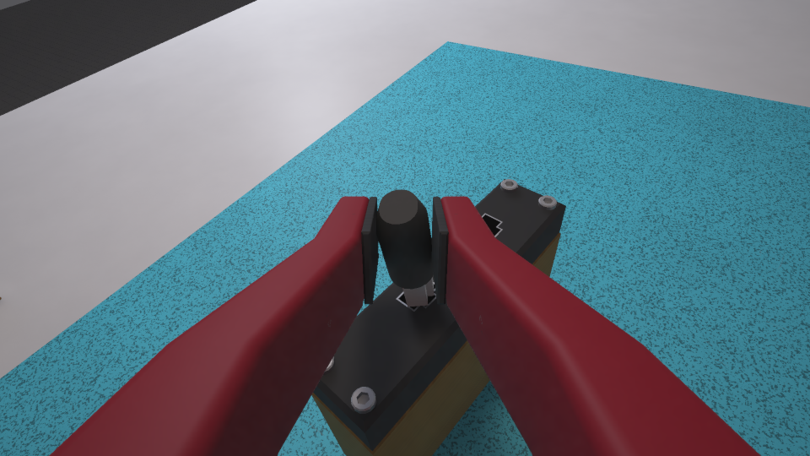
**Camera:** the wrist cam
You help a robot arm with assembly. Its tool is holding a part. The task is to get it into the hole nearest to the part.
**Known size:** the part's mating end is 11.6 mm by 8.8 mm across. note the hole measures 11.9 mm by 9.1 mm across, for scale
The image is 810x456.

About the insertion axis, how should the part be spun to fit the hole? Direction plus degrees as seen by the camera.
CW 42.1°
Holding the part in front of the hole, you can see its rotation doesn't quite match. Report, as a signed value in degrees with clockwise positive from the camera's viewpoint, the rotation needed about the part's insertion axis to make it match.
+42.1 degrees
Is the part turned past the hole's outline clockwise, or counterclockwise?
counterclockwise
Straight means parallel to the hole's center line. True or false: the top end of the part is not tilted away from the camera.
True
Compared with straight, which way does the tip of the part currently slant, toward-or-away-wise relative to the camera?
Away from the camera
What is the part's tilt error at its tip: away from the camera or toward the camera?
The tip is off by 6.5° away from the camera.
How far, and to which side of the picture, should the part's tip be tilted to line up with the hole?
3.4° to the left
